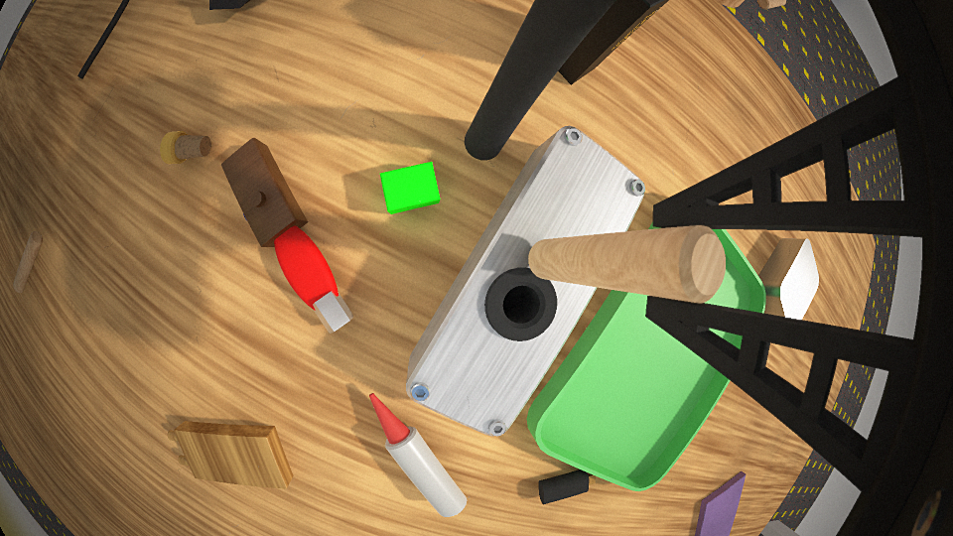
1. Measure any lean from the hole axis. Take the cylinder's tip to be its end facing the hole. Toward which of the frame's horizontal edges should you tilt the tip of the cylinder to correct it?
Toward the top edge

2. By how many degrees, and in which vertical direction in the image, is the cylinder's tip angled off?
3.3° down

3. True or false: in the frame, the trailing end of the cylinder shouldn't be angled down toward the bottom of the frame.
False

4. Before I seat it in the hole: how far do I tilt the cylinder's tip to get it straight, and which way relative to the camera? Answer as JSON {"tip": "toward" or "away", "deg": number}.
{"tip": "away", "deg": 4.2}

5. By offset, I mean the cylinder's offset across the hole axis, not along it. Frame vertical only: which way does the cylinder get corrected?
Toward the bottom

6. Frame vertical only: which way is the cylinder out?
Toward the top

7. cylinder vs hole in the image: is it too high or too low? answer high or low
high

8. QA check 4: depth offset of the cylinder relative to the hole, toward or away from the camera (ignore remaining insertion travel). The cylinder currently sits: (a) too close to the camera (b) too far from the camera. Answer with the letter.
b

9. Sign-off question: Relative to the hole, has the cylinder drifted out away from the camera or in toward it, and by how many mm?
Out away from the camera, 1 mm
